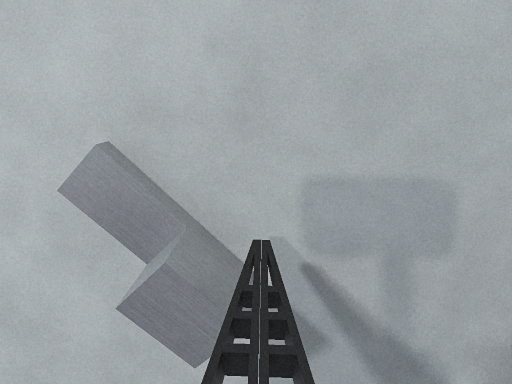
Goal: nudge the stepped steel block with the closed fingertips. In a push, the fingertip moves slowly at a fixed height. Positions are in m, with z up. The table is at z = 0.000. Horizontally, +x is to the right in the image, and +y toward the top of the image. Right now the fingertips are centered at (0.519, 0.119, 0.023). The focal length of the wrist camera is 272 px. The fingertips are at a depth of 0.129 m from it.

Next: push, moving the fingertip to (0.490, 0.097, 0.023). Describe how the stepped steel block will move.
It slides, and turns clockwise by about 20° (seen from above).
